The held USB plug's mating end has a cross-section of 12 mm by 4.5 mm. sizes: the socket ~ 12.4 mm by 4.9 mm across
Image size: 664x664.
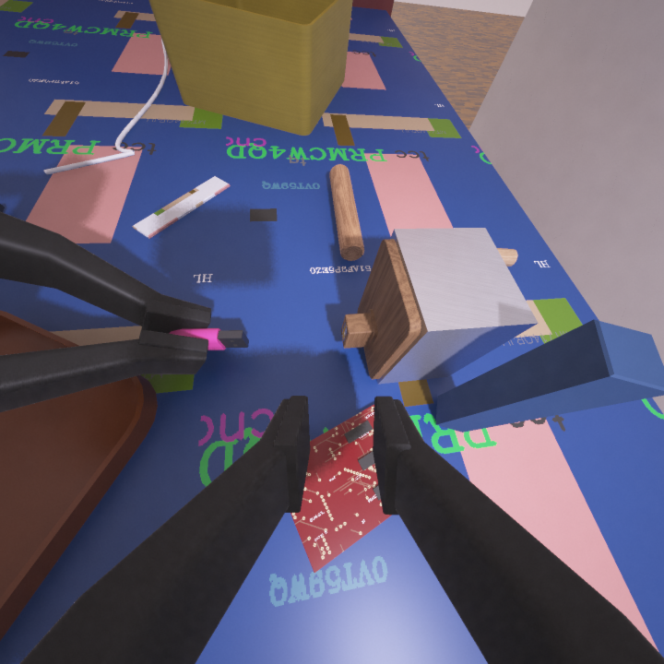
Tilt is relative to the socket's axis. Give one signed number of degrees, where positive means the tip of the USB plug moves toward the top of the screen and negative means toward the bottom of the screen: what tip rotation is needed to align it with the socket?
3.4
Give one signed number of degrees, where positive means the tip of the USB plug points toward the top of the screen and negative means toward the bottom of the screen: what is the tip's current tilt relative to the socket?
-3.4
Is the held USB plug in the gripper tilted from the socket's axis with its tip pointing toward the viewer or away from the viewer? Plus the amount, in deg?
Toward, 6.7°
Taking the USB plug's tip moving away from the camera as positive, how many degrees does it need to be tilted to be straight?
6.7°
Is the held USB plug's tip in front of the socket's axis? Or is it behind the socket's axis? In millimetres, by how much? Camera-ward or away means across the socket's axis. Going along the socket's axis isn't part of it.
Unclear from this view: somewhere between 10.0 mm in front and 2.0 mm behind. A closer look or another angle would help.
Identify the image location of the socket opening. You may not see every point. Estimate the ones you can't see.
[344, 332]
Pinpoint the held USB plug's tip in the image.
[245, 339]
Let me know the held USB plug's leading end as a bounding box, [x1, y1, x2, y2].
[241, 329, 249, 347]
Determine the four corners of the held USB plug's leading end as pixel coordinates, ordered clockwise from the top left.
[242, 329], [249, 340], [248, 347], [241, 338]
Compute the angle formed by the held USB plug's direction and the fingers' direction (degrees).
36.9°
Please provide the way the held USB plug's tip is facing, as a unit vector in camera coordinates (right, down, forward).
[1.00, -0.01, 0.03]
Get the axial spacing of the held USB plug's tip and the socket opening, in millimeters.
52.2 mm
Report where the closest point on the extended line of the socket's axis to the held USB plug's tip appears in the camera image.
[245, 339]
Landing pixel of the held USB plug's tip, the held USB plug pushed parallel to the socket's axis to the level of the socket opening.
[344, 332]
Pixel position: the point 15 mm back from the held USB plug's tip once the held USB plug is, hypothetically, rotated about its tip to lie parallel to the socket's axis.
[215, 341]
